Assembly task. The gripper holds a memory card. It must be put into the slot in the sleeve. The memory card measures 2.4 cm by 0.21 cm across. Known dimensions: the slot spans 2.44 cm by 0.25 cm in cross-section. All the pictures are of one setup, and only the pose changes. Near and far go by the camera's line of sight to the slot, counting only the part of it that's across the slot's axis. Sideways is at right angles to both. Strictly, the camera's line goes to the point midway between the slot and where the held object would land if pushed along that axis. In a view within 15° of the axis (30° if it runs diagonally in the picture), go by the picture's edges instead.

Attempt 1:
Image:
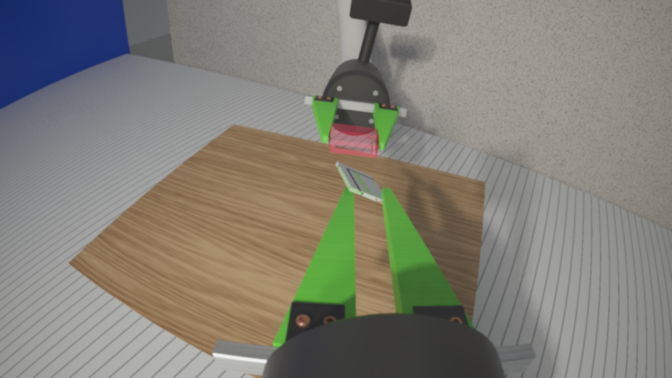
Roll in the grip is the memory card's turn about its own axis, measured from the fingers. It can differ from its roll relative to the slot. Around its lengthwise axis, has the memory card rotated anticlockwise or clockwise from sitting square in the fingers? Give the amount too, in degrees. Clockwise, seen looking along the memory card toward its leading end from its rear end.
27 degrees clockwise
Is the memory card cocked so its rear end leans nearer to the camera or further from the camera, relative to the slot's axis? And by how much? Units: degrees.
2 degrees further
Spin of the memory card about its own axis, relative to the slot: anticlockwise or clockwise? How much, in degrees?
23 degrees clockwise
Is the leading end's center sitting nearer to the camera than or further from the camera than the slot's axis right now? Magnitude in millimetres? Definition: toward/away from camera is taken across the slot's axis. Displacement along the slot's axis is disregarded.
2.3 mm further
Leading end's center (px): [353, 170]

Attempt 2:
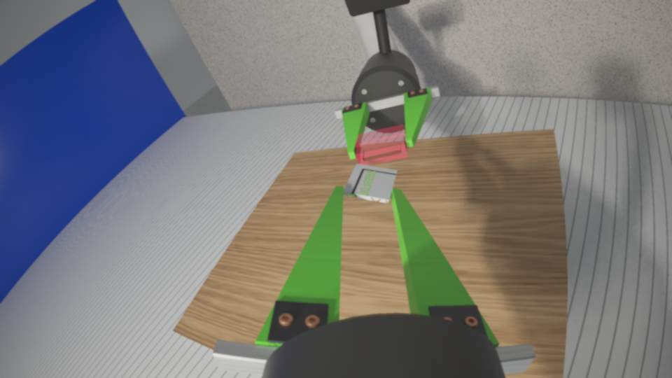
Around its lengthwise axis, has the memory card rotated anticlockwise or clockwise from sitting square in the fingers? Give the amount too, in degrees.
0 degrees
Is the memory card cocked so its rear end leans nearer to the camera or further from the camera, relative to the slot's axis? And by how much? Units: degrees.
2 degrees further
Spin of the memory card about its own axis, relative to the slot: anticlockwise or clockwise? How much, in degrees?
20 degrees clockwise
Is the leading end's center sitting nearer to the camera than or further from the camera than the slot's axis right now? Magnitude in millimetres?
1.2 mm further
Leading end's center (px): [376, 168]

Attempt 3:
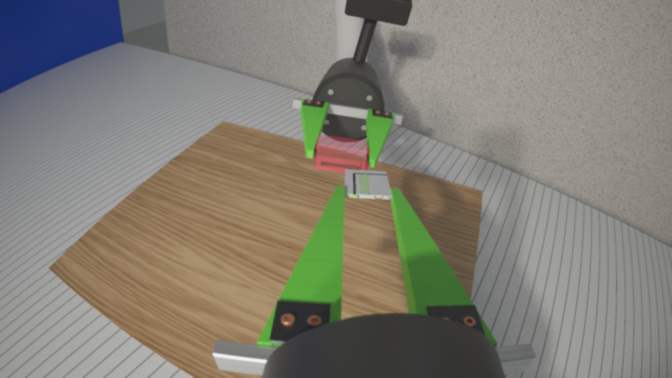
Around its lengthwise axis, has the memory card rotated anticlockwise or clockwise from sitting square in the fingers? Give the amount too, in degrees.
0 degrees
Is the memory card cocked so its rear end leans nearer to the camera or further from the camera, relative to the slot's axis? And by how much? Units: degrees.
4 degrees nearer
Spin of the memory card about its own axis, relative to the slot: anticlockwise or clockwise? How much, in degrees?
6 degrees anticlockwise
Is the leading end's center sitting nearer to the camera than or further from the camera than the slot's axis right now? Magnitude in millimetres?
2.5 mm further
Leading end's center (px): [365, 171]

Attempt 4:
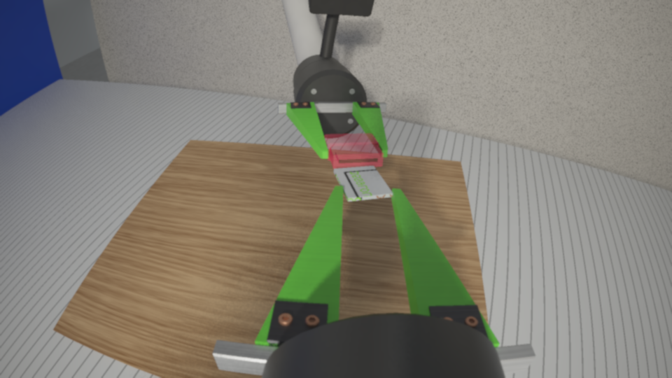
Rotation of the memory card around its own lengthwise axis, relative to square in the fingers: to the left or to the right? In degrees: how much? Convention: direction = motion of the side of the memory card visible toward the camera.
0 degrees
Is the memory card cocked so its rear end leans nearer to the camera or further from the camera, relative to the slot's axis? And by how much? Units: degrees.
2 degrees further
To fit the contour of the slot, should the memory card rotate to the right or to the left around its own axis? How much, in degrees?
1 degree right
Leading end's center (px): [353, 168]

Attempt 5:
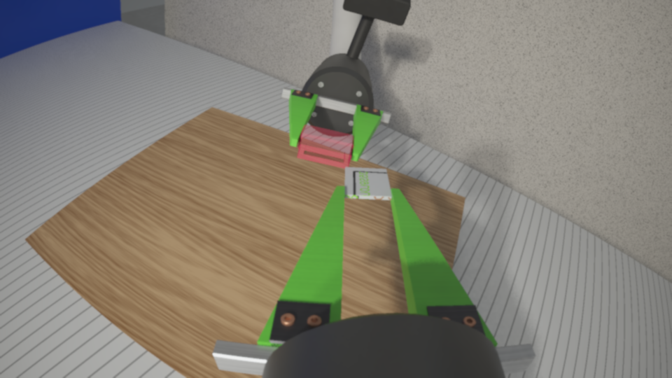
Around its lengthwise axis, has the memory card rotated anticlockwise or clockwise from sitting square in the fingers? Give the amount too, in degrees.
0 degrees
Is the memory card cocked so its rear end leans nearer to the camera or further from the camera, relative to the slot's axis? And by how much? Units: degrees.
0 degrees
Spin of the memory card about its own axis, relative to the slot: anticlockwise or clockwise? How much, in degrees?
11 degrees anticlockwise
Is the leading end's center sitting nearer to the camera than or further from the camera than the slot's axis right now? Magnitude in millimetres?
5.5 mm further
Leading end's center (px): [365, 169]

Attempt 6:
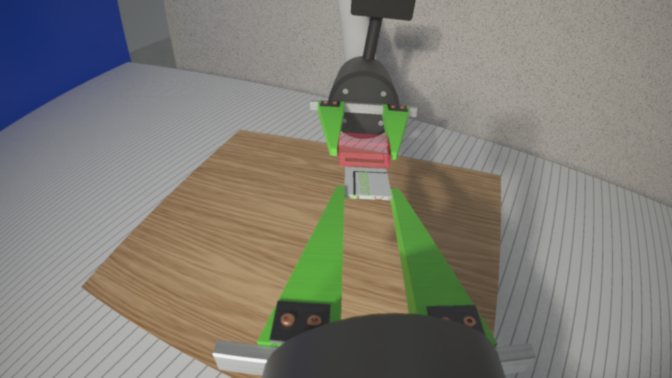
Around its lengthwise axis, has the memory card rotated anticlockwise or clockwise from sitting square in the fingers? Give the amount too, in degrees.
0 degrees
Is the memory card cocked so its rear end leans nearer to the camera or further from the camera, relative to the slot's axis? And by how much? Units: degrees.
0 degrees
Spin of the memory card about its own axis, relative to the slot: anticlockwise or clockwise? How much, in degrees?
0 degrees
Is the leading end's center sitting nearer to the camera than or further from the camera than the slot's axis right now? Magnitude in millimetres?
0.0 mm
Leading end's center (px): [365, 169]

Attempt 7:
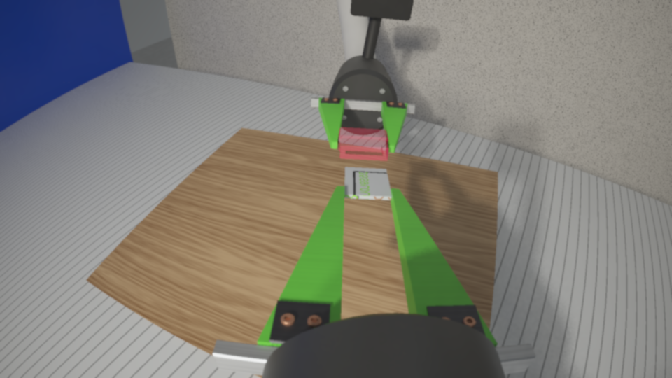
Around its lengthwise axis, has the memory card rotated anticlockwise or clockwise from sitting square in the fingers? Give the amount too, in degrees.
0 degrees
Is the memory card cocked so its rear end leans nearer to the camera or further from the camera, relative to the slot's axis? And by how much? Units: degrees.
0 degrees
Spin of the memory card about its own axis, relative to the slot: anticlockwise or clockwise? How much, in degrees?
0 degrees
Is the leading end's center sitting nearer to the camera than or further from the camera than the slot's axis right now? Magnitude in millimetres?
0.0 mm
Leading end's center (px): [365, 169]

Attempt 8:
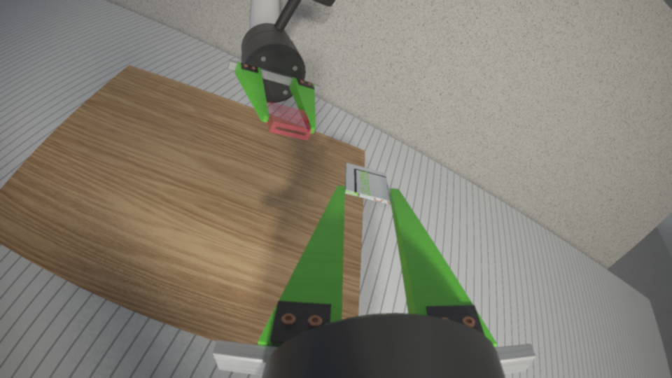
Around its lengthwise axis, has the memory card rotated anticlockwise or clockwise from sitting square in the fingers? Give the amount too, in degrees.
13 degrees clockwise
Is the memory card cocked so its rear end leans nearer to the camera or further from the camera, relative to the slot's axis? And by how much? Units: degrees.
17 degrees nearer
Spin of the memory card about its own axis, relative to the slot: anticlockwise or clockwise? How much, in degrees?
8 degrees anticlockwise
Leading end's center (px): [365, 169]
